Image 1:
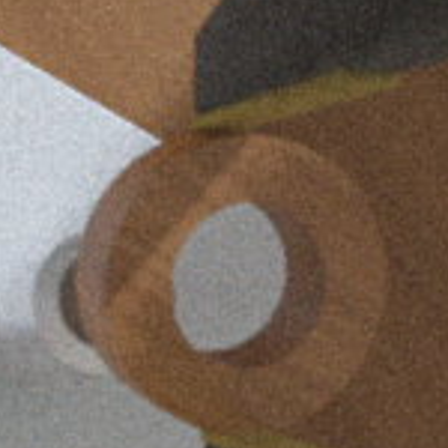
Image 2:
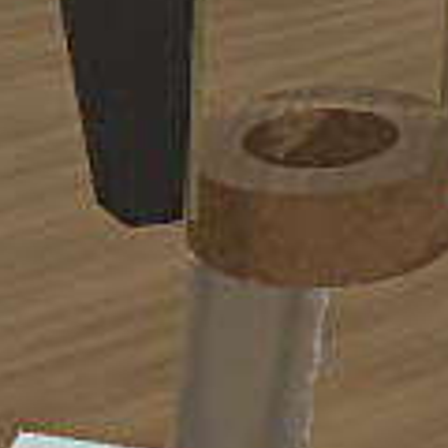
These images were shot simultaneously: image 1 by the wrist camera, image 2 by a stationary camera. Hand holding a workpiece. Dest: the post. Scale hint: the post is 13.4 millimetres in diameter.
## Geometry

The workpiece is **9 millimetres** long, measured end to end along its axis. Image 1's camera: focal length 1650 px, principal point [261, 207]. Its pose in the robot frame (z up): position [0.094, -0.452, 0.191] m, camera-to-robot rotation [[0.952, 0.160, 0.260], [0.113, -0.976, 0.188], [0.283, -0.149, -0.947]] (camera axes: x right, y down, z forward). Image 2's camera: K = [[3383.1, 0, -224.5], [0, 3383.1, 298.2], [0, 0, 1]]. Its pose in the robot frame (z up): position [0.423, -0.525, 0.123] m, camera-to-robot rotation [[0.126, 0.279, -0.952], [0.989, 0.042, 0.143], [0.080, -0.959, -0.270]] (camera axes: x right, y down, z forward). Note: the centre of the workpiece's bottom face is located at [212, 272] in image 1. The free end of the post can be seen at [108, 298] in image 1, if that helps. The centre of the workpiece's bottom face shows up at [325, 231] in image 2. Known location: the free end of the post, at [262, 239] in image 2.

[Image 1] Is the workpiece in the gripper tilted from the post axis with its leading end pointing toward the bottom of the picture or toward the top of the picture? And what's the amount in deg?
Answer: Up, 13.2°
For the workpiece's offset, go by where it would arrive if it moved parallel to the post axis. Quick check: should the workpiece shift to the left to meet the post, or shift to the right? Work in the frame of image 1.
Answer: It should shift to the left.
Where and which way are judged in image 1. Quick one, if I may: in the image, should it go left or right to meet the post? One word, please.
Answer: left
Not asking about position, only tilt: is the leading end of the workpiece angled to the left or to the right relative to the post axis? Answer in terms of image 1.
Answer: Left
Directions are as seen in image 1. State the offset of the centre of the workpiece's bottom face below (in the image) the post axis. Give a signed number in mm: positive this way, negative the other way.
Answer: -2.3
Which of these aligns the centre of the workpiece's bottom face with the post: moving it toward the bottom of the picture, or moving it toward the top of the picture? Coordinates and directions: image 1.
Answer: Down
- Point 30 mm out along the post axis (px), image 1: [189, 258]
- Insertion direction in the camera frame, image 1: [-0.28, 0.15, 0.95]
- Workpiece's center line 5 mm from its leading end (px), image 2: [322, 181]
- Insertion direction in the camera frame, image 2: [-0.08, 0.96, 0.27]
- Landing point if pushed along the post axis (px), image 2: [321, 264]
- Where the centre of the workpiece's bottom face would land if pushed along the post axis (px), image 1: [204, 276]
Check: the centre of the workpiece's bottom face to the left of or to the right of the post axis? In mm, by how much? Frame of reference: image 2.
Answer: Right, 5.7 mm
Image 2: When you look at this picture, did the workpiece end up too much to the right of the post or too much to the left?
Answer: right
